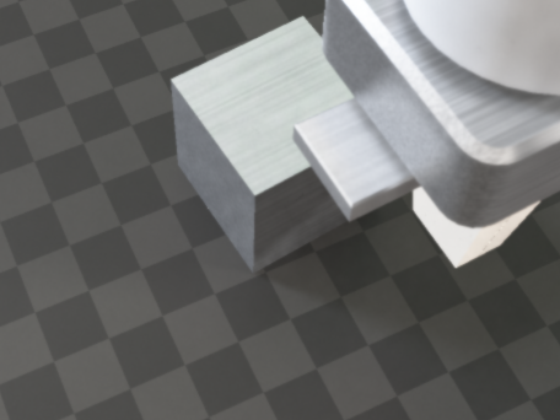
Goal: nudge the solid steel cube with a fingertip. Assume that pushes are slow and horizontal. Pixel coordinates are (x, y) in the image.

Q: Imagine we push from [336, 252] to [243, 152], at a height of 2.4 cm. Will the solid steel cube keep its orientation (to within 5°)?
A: No.
